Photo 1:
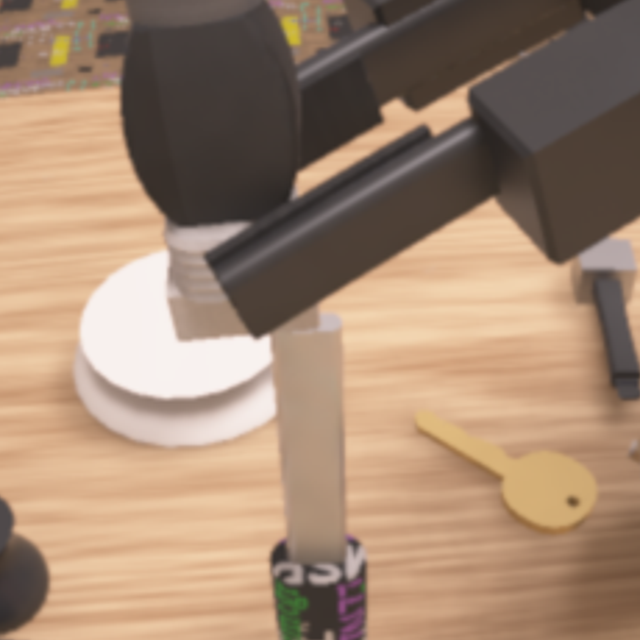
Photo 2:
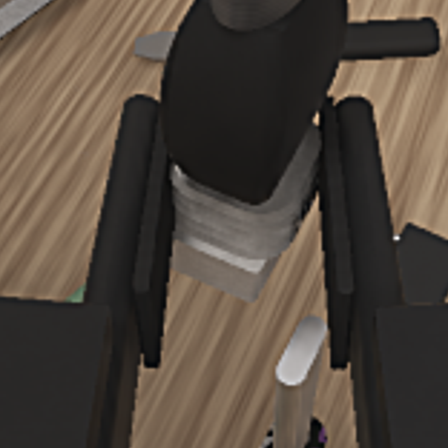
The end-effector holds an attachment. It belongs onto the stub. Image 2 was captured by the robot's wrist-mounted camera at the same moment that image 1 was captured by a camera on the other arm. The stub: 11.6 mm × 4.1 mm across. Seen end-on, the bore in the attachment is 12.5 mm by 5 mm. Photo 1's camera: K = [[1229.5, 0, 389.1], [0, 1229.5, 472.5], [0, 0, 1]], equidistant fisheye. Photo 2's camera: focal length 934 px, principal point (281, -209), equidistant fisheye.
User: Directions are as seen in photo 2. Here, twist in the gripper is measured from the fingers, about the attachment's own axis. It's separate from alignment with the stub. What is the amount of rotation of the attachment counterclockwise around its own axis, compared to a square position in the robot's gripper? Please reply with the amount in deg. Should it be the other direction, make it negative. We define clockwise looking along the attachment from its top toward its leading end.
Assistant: -24
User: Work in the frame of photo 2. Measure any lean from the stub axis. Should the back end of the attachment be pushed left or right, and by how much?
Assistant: Left, 3°
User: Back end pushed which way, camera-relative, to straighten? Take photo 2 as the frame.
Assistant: Toward the camera.
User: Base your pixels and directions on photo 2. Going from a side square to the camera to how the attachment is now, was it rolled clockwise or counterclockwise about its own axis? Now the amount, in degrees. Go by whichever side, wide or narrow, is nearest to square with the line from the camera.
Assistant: clockwise, 21°
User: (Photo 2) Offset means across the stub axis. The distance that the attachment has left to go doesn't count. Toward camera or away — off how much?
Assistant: 11.7 mm away from the camera.
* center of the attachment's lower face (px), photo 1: (249, 306)
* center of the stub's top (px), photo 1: (305, 322)
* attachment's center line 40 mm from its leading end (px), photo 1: (204, 61)
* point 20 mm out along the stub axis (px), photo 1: (300, 224)
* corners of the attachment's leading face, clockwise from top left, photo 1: (181, 284), (319, 271), (321, 330), (176, 344)
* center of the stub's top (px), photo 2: (302, 349)
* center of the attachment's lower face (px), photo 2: (242, 228)
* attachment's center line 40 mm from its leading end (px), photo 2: (260, 29)
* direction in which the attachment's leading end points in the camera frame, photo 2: [-0.08, 0.84, 0.53]
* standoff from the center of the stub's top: 15.7 mm
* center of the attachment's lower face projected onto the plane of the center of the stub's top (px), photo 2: (243, 276)
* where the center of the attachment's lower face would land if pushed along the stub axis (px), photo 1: (256, 382)
